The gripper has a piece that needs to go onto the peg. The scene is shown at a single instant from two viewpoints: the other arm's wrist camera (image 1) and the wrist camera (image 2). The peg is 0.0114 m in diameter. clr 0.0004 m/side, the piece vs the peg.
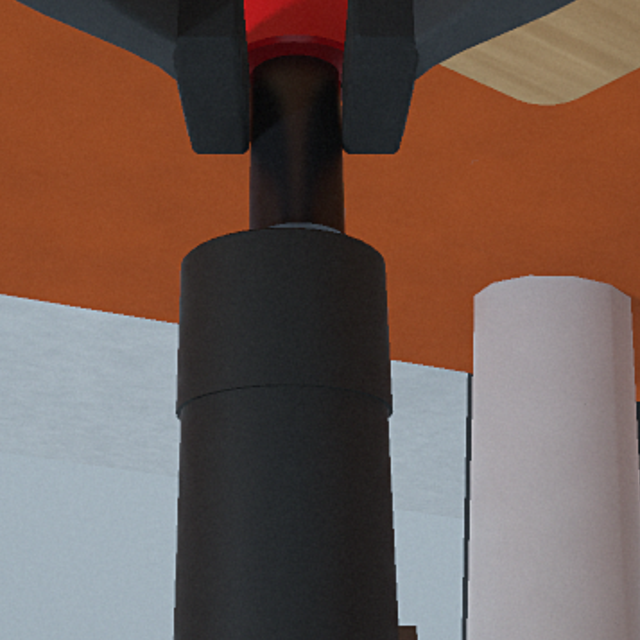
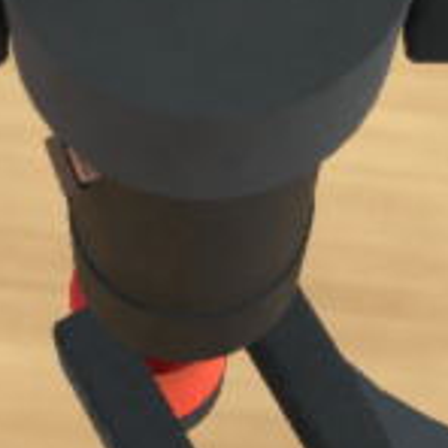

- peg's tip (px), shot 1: [297, 242]
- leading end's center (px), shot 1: [283, 266]
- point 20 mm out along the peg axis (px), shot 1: [299, 411]
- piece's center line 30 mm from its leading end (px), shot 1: [285, 546]
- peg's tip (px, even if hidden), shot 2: [152, 234]
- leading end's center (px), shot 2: [187, 250]
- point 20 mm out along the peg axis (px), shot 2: [153, 172]
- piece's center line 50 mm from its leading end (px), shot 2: [200, 65]
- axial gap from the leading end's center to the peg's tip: 4.7 mm
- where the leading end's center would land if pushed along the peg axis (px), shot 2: [187, 263]
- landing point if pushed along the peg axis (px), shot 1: [282, 227]
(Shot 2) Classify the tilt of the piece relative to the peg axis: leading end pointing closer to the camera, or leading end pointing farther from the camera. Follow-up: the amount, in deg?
0°
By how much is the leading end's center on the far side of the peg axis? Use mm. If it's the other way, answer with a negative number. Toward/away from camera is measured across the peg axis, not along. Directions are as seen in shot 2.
-2.9
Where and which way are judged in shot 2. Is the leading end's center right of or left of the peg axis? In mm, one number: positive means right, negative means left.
+3.7
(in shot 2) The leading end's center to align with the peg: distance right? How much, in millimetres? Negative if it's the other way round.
-3.7
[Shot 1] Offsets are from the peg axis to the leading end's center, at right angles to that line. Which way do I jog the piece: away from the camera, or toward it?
away
